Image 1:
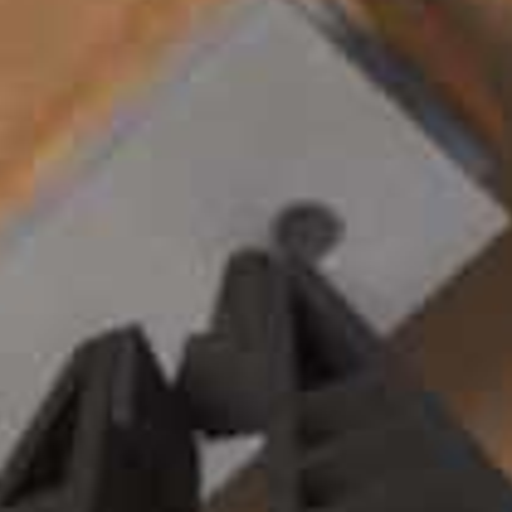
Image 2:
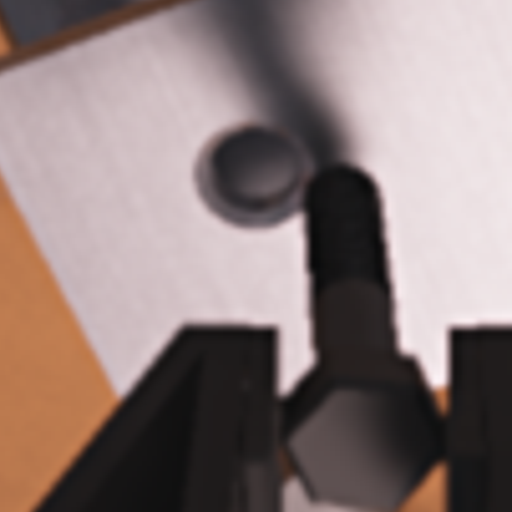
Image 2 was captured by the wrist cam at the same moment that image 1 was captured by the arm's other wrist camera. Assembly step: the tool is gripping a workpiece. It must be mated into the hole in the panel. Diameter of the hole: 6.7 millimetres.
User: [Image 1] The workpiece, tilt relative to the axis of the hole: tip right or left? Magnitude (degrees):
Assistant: 4° right
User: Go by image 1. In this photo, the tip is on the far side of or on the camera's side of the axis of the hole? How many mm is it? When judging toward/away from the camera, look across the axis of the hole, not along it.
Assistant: 2.6 mm to the far side
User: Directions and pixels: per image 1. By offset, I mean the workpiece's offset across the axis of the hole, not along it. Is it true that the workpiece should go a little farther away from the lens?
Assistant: No
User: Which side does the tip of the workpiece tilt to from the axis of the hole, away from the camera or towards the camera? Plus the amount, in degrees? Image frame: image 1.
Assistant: 1° away
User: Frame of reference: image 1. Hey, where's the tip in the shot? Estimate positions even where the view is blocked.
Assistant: (252,273)
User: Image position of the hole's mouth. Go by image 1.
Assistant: (307,238)
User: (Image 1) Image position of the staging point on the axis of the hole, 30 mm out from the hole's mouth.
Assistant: (311,348)
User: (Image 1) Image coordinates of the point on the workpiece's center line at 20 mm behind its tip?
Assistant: (235,344)
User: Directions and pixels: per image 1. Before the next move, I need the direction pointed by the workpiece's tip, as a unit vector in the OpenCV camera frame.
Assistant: [0.05, -0.38, 0.93]
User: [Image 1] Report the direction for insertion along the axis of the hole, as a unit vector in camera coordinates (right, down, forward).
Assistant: [-0.01, -0.39, 0.92]
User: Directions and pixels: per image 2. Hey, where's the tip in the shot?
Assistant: (342,198)
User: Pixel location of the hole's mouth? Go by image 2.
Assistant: (254,176)
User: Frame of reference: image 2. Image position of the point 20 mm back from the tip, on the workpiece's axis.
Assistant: (355,346)
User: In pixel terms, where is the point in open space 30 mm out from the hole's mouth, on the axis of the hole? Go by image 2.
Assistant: (237,386)
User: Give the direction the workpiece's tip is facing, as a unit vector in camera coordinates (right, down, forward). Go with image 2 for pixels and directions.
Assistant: [-0.09, -0.54, 0.84]
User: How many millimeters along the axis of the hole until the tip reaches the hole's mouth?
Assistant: 3.7 mm
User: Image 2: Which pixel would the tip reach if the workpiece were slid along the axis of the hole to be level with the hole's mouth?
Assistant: (342,175)
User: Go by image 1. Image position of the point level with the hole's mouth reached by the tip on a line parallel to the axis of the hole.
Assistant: (252,260)
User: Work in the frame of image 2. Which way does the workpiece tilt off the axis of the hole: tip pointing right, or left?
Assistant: left
